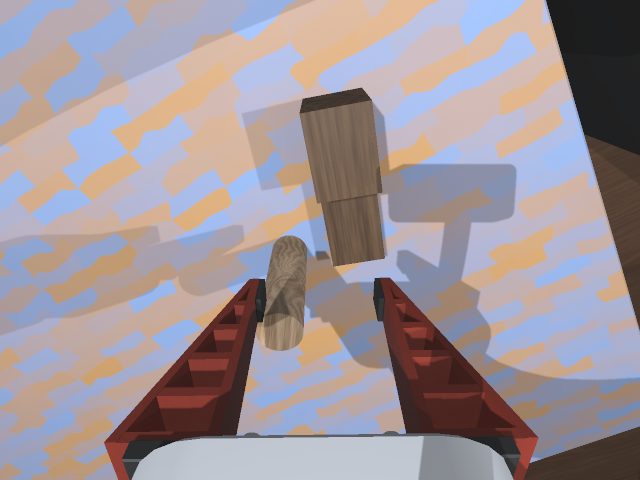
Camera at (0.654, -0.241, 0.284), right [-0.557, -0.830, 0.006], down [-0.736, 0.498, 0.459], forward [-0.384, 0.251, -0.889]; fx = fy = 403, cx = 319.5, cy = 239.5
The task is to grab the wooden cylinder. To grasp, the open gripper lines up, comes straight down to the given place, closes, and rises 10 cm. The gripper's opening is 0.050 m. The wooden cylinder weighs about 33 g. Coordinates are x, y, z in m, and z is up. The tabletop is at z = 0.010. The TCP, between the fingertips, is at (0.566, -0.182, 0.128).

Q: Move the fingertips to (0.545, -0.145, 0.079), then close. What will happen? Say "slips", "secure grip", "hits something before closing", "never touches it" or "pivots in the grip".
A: secure grip

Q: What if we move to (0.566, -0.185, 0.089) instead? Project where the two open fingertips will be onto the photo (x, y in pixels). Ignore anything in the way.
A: (277, 247) and (369, 246)

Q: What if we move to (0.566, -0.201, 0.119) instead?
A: (298, 259) and (404, 258)

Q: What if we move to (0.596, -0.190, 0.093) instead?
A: (250, 202) and (348, 201)

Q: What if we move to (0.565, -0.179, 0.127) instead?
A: (261, 293) and (368, 292)
